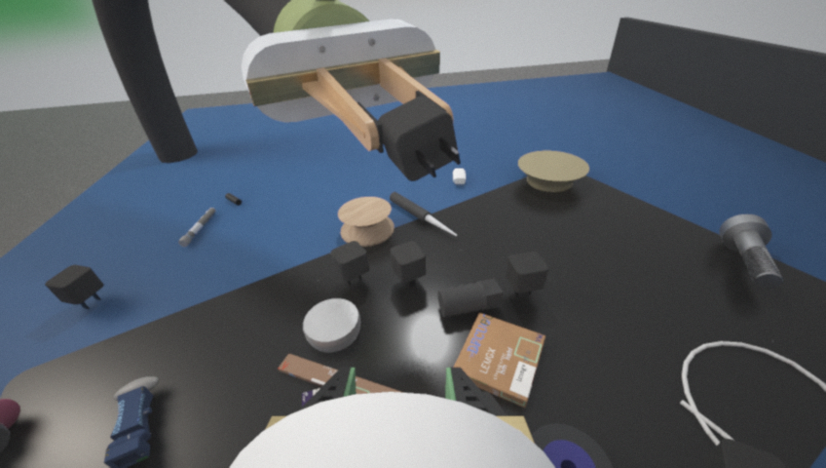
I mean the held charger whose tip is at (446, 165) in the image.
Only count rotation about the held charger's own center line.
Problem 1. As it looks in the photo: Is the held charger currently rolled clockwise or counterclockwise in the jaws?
counterclockwise
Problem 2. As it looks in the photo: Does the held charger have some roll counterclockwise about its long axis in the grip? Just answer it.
yes
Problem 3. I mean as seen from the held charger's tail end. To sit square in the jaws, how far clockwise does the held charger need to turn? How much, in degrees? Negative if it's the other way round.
-15
